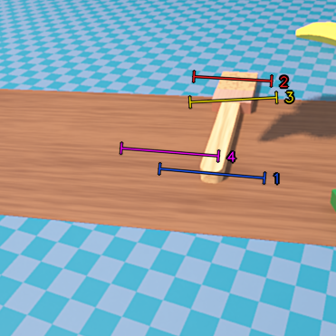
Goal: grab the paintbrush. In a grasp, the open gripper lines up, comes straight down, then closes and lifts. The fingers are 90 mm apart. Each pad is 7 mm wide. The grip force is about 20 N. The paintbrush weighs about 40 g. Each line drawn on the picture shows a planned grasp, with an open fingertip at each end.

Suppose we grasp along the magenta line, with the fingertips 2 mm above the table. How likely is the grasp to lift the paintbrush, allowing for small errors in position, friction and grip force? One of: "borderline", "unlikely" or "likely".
unlikely
